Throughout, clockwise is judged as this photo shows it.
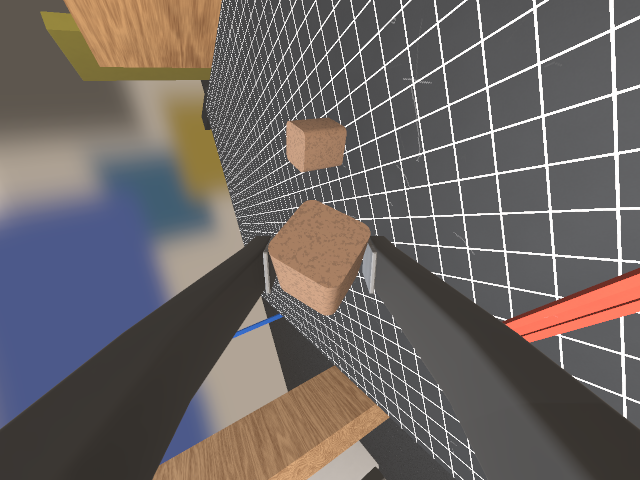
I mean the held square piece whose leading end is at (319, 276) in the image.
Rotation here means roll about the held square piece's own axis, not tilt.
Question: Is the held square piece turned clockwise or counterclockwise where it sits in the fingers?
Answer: clockwise
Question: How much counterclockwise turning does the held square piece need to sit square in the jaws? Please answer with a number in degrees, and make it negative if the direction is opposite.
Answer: 32
